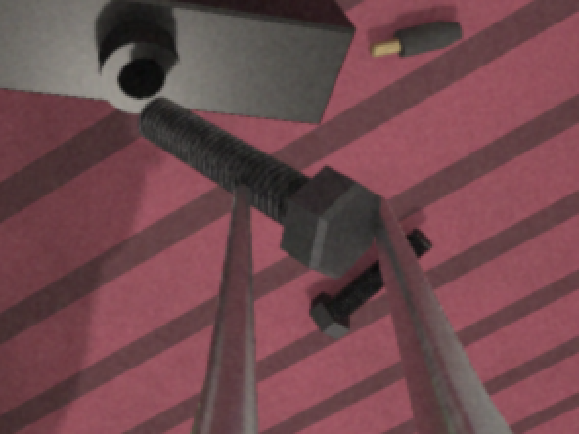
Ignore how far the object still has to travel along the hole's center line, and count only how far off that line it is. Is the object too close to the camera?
No.
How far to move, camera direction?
4 mm toward the camera.
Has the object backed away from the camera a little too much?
Yes
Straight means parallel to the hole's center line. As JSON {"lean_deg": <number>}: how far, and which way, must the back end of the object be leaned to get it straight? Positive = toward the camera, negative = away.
{"lean_deg": -4}
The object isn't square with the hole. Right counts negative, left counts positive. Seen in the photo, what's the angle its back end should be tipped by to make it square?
30°
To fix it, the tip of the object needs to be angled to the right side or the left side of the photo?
It needs to be angled to the right side.
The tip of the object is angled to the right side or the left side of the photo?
It is angled to the left side.
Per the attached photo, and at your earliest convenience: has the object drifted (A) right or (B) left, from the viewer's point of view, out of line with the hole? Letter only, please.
A
